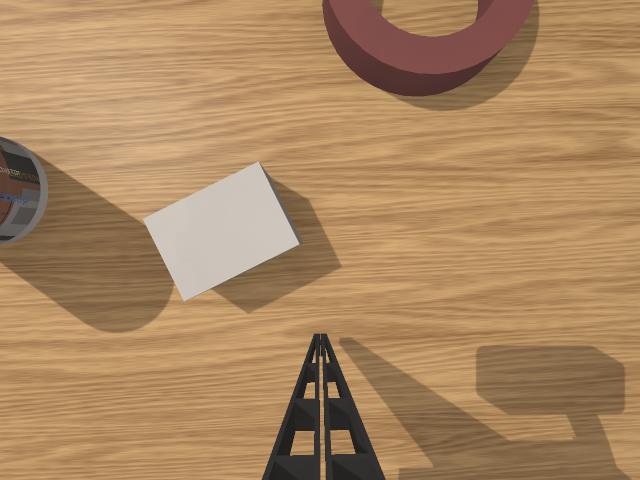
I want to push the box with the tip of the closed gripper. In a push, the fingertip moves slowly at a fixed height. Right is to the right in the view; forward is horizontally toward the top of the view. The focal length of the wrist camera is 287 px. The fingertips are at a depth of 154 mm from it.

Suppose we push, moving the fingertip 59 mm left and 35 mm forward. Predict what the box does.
It slides, and turns clockwise by about 15° (seen from above).

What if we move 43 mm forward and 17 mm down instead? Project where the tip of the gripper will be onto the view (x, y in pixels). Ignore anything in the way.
(320, 254)
